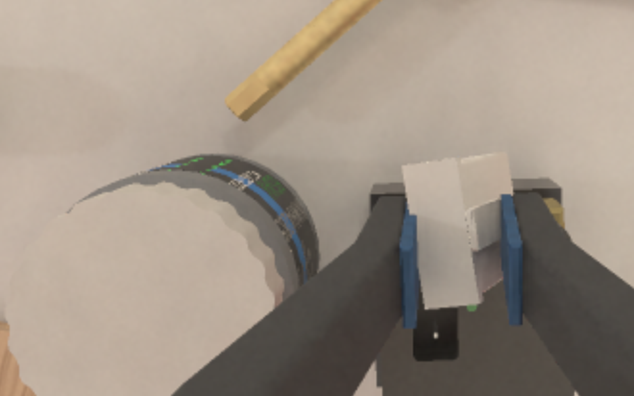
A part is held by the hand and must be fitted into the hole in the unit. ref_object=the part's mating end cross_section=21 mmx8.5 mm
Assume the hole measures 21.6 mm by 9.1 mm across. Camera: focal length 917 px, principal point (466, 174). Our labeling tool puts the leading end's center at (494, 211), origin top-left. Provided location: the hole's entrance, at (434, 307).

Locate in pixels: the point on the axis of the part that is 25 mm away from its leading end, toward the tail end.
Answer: (448, 230)
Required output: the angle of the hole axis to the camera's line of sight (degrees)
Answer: 14.4°
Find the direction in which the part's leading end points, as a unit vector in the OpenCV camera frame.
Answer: [0.31, -0.09, 0.95]
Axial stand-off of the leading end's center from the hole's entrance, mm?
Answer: Can't tell exactly from nearly end-on: probably 6 to 25 mm. A look from the side would help.
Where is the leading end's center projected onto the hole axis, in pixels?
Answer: (436, 325)
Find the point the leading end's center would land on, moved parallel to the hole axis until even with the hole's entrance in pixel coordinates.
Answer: (488, 201)
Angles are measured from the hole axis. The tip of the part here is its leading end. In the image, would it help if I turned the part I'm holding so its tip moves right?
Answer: No
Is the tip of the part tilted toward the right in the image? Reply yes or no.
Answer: yes
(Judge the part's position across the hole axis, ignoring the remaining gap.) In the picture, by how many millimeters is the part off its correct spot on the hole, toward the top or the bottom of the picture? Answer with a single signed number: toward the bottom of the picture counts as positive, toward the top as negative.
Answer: -21.2 mm
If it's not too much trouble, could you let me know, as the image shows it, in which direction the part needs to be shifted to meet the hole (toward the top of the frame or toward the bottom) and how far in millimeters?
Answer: Toward the bottom of the frame, 21.2 mm
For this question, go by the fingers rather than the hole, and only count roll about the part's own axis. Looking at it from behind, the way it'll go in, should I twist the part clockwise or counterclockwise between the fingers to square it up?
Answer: clockwise
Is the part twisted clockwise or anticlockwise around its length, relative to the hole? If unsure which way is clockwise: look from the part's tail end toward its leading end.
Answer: anticlockwise
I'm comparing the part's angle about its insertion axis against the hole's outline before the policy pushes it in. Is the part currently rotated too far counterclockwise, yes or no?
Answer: Yes.
